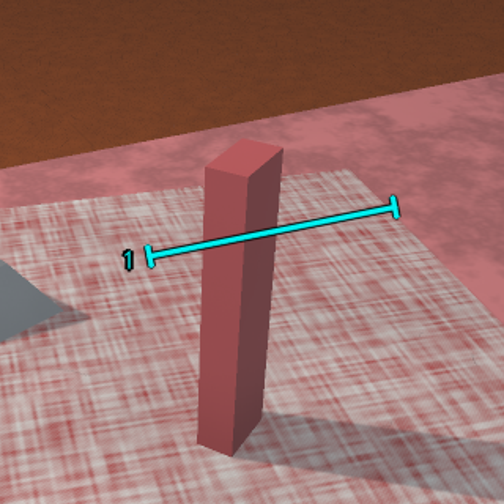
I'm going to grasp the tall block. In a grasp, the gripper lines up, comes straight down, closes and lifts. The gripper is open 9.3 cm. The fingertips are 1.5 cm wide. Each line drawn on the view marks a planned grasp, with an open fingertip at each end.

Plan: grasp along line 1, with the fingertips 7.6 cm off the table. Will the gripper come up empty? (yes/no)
yes
